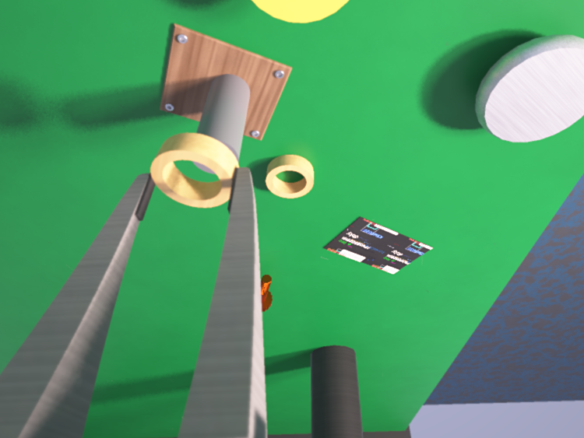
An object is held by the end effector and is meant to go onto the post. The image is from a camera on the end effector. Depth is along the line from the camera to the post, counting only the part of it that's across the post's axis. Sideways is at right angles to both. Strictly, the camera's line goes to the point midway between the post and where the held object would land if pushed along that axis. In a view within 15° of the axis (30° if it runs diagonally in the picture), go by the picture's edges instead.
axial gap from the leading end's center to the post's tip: 17.3 mm
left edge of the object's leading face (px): (160, 150)
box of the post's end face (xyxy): [190, 139, 238, 174]
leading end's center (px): (200, 162)

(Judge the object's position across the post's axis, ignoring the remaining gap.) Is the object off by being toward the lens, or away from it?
Toward the lens, 11.4 mm.

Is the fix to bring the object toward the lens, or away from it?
Away from the lens, 11.4 mm.
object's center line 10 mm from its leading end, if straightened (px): (195, 179)
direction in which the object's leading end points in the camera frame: [0.07, -0.72, 0.70]
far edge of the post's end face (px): (210, 173)

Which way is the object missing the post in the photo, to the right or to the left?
It's missing it to the left.

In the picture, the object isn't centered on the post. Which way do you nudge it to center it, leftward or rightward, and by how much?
Rightward, 5.6 mm
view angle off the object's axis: 47.7 degrees
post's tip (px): (214, 157)
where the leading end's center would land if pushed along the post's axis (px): (207, 137)
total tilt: 5.6 degrees
